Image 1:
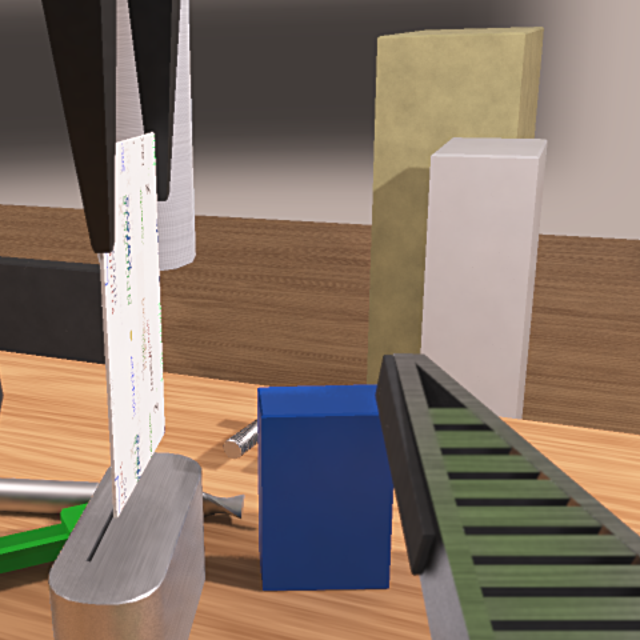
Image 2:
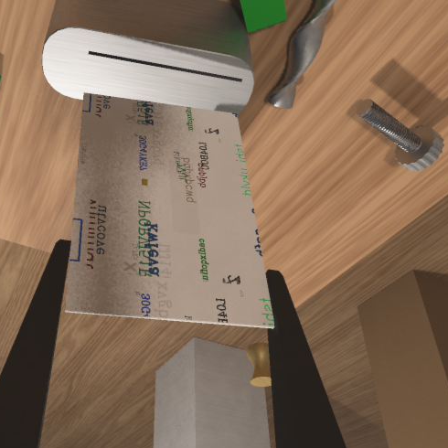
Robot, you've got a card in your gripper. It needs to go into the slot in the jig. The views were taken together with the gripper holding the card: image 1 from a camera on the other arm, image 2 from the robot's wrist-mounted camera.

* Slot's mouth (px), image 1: [116, 505]
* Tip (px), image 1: [142, 471]
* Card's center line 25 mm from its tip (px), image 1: [138, 381]
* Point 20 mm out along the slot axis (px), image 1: [112, 437]
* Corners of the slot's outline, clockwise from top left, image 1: [137, 460], [141, 460], [91, 559], [87, 558]
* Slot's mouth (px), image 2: [166, 66]
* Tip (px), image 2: [161, 103]
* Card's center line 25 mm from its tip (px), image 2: [164, 153]
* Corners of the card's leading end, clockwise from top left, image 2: [87, 92], [233, 112], [232, 114], [87, 94]
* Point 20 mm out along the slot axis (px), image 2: [165, 102]
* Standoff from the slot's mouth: 10.6 mm
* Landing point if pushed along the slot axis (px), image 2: [162, 85]
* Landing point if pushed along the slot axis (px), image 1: [144, 506]

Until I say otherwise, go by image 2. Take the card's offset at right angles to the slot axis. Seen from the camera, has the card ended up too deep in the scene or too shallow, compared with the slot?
Too deep

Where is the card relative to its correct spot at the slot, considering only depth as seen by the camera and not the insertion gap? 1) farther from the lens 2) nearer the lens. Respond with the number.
1

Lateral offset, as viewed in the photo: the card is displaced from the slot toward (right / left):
Left

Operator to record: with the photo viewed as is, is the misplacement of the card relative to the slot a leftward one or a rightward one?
Leftward

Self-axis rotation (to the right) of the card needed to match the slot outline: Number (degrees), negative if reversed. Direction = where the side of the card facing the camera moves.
0

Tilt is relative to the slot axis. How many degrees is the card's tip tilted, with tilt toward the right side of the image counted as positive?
-3°

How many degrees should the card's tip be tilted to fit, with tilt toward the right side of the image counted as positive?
3°
